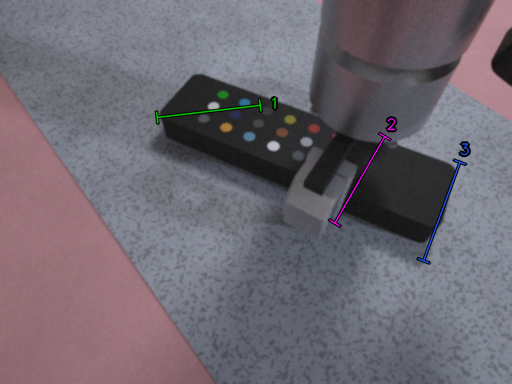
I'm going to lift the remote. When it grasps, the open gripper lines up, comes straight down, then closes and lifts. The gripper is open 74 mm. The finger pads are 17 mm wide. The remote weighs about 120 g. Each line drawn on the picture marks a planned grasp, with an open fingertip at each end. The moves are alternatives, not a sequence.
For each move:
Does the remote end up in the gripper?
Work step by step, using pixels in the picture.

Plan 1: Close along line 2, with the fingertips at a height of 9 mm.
Open fingertips: [334, 223] and [384, 136]
Way in: clear.
The fingers overlap it by 10 mm from their tips.
Width at the pads: 47 mm
Once gripped, the pads press on it about 5° from head-on.
Weight: about 120 g
Center of mass: [298, 149], 42 mm horizontally from the middle of where it's gripped
The pads can hold that.
Answer: Yes

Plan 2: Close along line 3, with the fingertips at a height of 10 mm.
Open fingertips: [423, 260] and [459, 162]
Way in: clear.
The fingers overlap it by 8 mm from their tips.
Width at the pads: 46 mm
Once gripped, the pads press on it head-on.
Weight: about 120 g
Center of mass: [298, 149], 86 mm horizontally from the middle of where it's gripped
The pads can hold that.
Answer: Yes
